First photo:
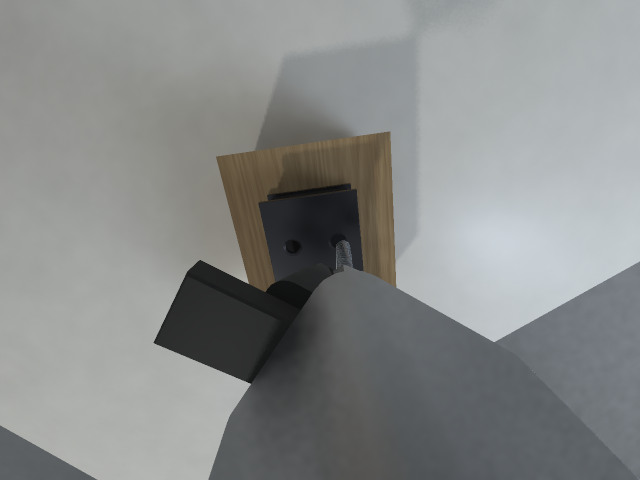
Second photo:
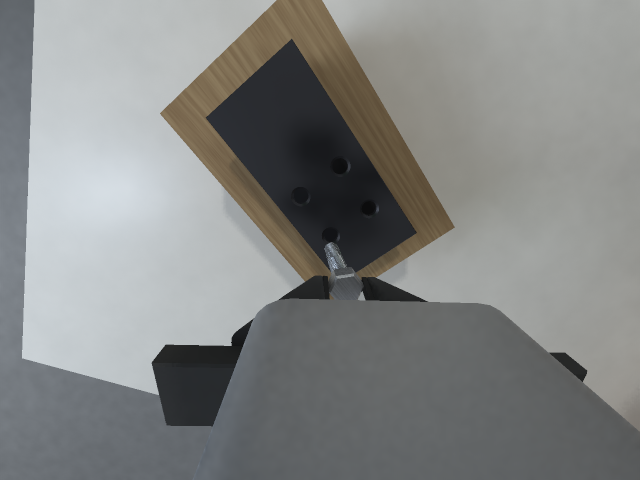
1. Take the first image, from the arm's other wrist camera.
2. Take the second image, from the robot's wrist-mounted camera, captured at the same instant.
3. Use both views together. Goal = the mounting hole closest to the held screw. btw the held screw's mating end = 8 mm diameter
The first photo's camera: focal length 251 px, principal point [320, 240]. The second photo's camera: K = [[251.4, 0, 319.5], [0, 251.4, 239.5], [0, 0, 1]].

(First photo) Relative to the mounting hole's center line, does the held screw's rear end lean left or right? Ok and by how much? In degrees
left, 4°
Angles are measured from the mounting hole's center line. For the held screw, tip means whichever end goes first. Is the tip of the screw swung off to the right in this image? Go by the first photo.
Yes.
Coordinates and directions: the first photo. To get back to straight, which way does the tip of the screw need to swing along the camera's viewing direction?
Toward the camera
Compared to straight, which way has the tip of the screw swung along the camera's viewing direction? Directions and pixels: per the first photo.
Away from the camera
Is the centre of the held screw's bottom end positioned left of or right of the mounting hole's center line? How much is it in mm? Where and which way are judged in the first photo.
right, 2.3 mm
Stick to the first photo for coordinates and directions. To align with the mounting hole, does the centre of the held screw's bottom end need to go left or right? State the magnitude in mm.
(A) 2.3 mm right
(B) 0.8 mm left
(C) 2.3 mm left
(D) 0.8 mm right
C
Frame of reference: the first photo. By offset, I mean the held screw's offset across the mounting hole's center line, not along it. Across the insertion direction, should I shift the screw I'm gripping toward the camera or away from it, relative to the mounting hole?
I should shift it away from the camera.
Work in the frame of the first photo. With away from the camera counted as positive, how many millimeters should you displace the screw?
1.7 mm
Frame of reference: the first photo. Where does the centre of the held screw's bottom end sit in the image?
[343, 246]
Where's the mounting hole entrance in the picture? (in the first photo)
[337, 241]
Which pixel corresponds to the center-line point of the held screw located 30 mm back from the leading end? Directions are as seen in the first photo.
[344, 269]
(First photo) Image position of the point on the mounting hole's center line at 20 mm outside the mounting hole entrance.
[340, 254]
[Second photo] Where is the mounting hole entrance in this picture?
[330, 236]
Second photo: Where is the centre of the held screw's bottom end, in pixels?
[331, 248]
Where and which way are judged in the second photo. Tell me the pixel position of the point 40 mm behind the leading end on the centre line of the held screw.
[343, 281]
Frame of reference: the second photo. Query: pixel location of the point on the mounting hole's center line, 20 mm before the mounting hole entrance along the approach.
[332, 247]
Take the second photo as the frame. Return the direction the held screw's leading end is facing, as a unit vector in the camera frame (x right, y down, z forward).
[-0.08, -0.31, 0.95]
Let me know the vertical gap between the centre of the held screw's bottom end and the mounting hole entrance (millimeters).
14.3 mm
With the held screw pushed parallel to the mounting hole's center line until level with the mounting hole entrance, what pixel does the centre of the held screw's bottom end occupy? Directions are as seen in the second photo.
[330, 240]
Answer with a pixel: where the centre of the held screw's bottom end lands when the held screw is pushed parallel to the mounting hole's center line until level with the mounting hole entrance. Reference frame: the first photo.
[340, 238]
